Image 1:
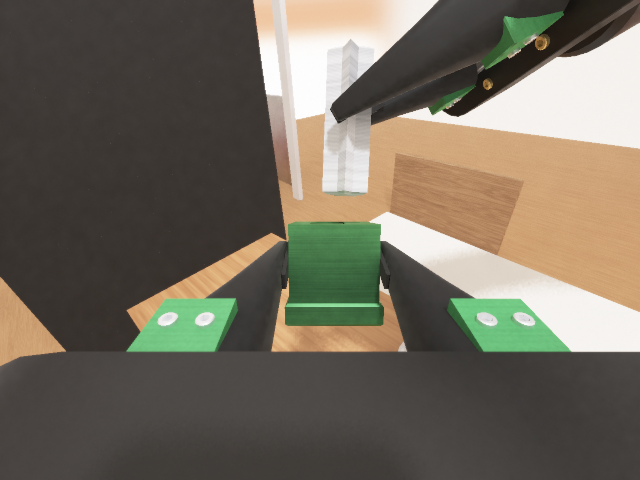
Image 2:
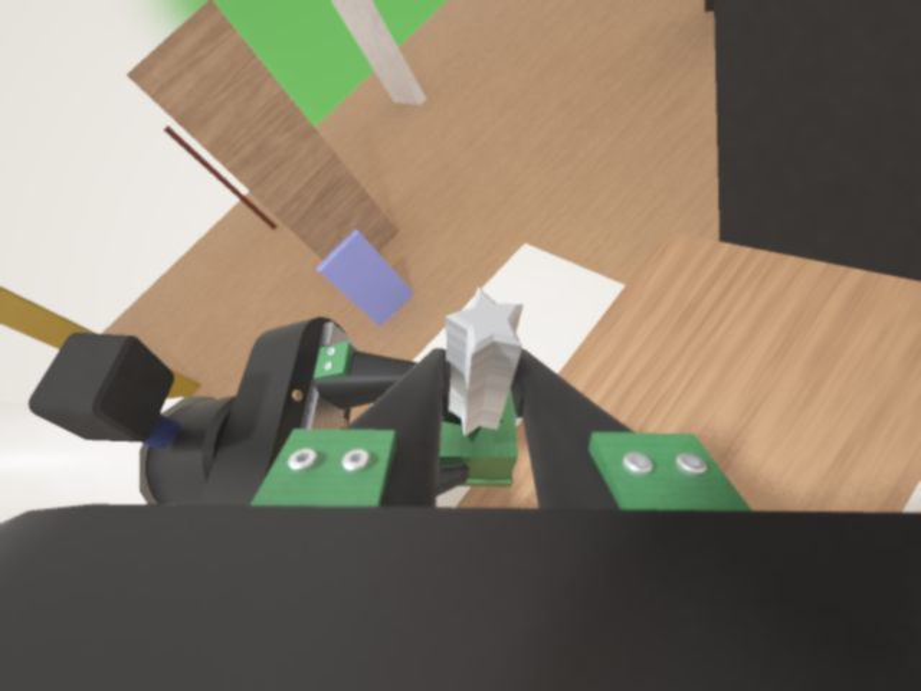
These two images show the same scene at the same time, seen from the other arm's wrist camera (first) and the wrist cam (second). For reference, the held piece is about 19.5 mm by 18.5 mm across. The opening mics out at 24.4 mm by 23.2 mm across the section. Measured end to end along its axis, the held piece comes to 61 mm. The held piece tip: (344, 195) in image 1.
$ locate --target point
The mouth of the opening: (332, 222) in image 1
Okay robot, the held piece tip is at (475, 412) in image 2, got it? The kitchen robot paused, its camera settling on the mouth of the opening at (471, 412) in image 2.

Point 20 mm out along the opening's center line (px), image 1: (332, 176)
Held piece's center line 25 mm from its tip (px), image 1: (347, 137)
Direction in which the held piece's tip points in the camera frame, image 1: [-0.04, 1.00, 0.08]
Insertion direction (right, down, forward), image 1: [0.00, 1.00, 0.10]
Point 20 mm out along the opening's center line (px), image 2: (473, 389)
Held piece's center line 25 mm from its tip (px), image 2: (479, 383)
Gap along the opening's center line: 12.1 mm
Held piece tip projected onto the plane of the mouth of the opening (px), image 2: (474, 424)
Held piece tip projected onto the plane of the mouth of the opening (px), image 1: (344, 222)
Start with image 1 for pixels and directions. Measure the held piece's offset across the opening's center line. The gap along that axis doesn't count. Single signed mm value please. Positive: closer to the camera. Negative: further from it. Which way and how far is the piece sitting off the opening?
-1.3
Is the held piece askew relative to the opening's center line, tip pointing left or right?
Left
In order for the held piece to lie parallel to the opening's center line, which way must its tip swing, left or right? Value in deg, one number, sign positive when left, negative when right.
-2
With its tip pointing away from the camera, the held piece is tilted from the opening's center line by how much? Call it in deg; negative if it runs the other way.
-1
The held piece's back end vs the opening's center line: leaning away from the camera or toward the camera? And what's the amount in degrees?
1 degree away
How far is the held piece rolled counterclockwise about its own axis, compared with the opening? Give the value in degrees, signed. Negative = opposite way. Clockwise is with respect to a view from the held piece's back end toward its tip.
-24
